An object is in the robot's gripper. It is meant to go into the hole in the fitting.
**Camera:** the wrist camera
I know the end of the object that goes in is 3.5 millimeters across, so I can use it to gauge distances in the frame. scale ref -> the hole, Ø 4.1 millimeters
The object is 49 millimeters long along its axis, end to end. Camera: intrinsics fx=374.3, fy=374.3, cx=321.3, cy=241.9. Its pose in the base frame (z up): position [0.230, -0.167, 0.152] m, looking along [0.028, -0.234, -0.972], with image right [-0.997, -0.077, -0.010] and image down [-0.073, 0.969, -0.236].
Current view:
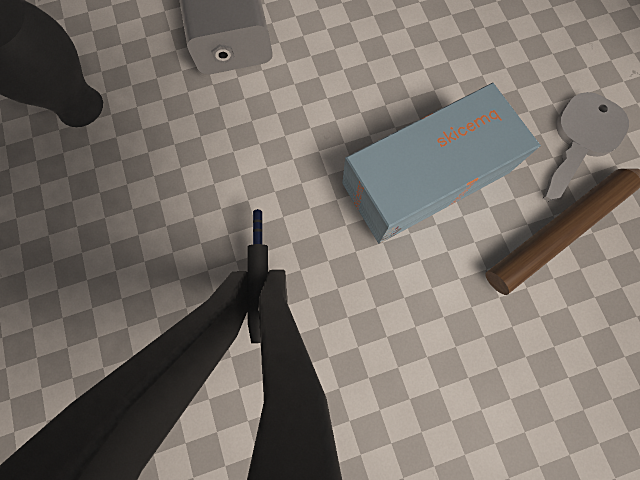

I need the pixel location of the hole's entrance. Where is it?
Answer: (223,55)

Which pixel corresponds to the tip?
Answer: (257,210)

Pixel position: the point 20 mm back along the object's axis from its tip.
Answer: (257,262)

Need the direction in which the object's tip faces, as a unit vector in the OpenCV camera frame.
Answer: [-0.04, -0.97, 0.23]

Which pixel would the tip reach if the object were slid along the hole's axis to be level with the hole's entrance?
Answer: (224,45)

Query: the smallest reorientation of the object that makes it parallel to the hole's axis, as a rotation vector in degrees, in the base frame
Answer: [0, 0, 11]

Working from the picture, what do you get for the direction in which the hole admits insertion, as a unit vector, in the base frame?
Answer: [0.30, -0.95, 0.00]

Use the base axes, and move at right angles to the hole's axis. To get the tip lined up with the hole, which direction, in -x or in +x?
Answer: +x

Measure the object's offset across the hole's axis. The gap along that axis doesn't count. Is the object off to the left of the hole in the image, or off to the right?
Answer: It's off to the right.

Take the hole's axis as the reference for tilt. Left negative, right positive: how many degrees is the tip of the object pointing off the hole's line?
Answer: 10°

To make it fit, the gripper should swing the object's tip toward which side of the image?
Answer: Left

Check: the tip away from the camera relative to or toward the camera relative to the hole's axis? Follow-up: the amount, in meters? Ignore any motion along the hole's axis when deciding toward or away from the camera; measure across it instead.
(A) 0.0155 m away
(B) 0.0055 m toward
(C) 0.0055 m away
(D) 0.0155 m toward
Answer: B

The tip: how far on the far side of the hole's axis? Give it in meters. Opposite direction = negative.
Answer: -0.0055

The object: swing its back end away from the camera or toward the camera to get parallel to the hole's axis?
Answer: toward

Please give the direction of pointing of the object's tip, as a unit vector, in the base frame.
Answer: [0.12, -0.99, 0.01]
